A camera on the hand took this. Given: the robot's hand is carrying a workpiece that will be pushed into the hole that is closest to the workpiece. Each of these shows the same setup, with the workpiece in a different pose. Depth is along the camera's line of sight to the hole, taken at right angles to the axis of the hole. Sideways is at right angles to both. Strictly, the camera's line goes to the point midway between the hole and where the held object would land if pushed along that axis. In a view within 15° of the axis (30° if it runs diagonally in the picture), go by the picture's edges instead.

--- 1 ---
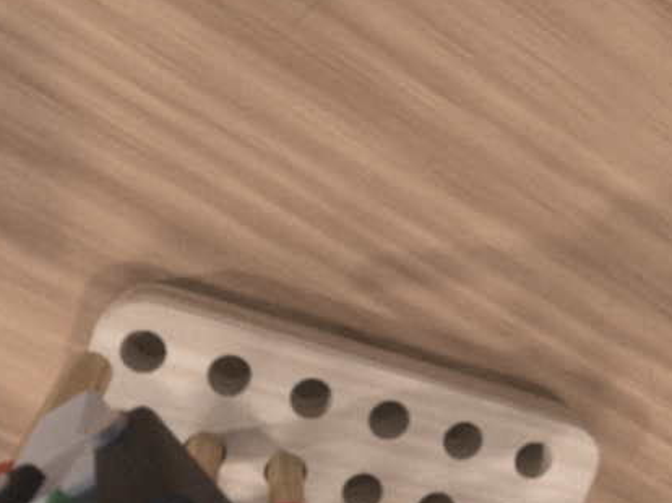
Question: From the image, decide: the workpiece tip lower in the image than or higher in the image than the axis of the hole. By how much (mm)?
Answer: Higher, 5.0 mm
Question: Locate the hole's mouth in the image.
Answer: [143, 351]
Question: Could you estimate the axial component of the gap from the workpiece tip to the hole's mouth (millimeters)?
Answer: 26.5 mm

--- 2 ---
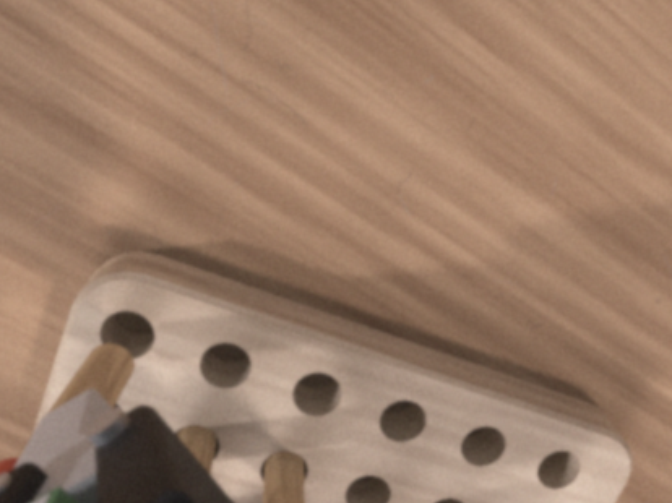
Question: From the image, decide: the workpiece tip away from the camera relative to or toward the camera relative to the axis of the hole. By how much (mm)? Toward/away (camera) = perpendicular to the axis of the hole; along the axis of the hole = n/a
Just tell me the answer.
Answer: Away, 3.1 mm
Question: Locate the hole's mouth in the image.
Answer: [127, 335]
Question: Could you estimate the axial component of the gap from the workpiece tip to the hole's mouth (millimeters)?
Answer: 6.8 mm

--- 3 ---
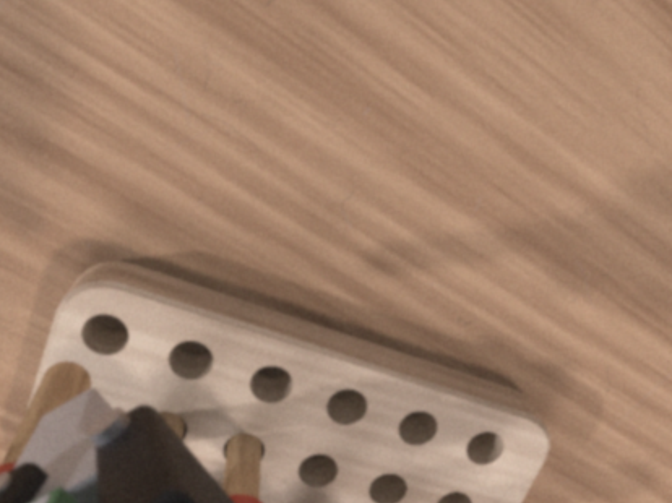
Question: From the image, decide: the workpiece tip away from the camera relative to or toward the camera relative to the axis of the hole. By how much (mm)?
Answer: Toward, 3.5 mm
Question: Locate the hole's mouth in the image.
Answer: [105, 334]
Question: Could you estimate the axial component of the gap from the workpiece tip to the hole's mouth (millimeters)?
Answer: 30.1 mm

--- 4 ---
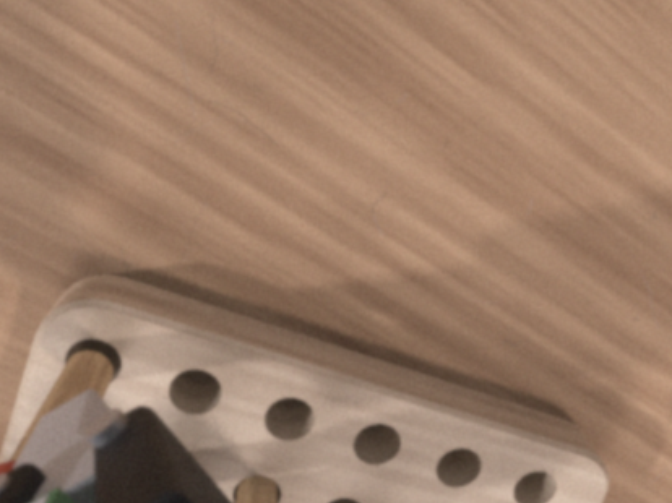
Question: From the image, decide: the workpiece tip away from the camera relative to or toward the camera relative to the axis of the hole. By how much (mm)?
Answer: 0.0 mm
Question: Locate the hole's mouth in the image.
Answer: [93, 363]
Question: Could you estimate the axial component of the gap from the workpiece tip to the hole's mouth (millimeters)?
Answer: 2.7 mm

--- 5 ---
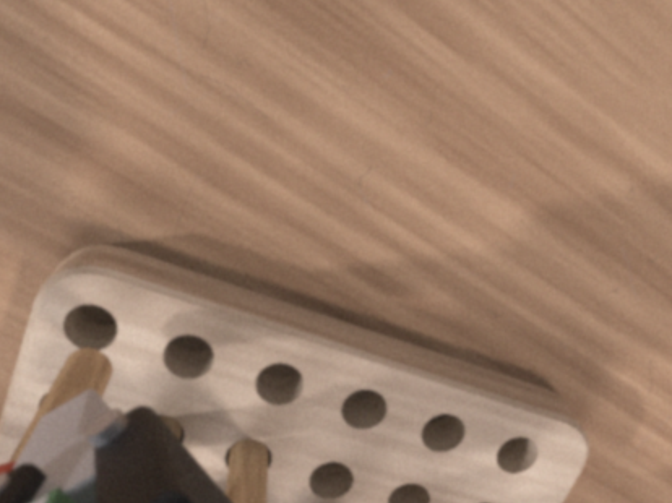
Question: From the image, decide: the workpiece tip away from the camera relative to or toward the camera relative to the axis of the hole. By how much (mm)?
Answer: Away, 1.8 mm
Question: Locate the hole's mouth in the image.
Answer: [90, 327]
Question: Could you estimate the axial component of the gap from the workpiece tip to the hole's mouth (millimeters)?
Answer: 11.1 mm

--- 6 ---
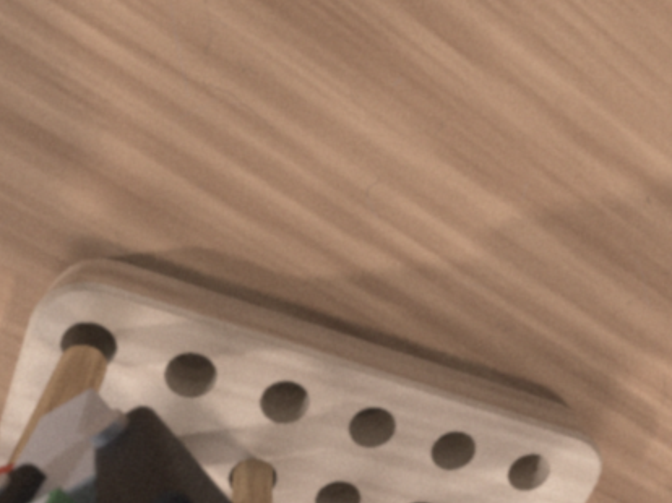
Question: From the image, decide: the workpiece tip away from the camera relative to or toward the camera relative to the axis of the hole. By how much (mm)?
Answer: Away, 1.4 mm
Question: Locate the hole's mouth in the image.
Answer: [89, 346]
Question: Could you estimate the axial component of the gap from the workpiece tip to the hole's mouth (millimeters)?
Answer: 4.4 mm

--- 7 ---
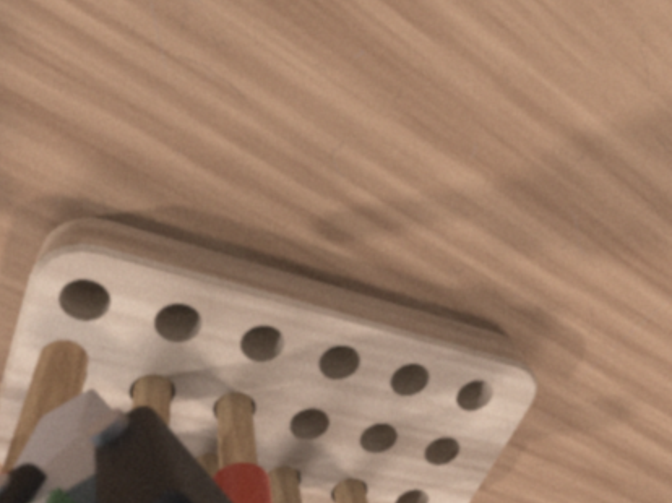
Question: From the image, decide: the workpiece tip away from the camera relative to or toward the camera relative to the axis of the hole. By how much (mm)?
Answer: Toward, 1.0 mm
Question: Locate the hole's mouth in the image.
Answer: [85, 300]
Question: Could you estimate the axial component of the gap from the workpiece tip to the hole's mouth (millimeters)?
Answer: 23.7 mm

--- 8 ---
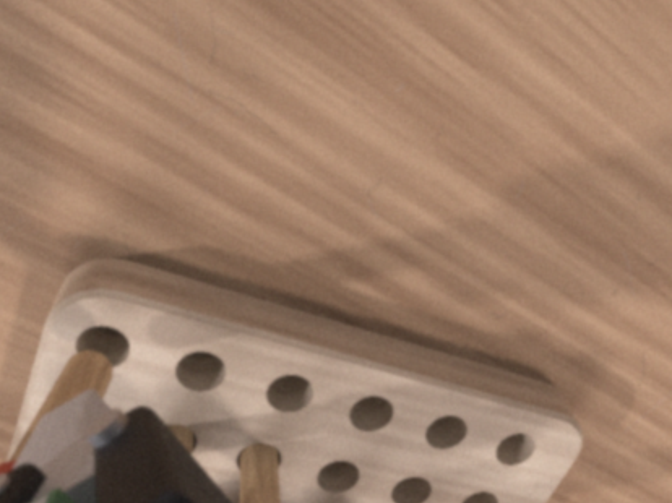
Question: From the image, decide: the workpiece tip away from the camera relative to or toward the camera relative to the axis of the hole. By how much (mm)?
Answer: Toward, 0.9 mm
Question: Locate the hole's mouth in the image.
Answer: [103, 347]
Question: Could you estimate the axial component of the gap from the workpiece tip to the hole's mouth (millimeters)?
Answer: 9.5 mm
